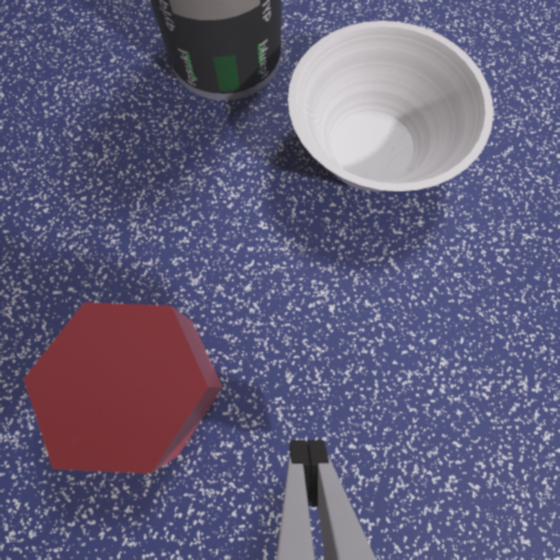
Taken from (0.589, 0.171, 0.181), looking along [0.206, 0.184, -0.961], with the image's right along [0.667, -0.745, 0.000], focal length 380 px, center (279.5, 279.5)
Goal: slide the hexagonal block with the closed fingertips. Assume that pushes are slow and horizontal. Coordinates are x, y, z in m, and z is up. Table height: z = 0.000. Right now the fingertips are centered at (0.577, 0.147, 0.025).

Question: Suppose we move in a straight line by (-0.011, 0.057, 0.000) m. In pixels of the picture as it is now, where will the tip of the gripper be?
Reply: (180, 377)

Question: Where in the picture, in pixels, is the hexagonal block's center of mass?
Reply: (133, 383)

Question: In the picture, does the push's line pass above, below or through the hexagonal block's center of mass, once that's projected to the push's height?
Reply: Above it

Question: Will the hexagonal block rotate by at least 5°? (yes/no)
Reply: yes

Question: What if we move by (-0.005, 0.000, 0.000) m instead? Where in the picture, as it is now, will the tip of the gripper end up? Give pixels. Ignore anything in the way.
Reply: (299, 469)

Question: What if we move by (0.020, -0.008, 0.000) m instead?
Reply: (356, 430)

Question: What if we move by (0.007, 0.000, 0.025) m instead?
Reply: (325, 456)

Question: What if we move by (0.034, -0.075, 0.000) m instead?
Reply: (526, 535)
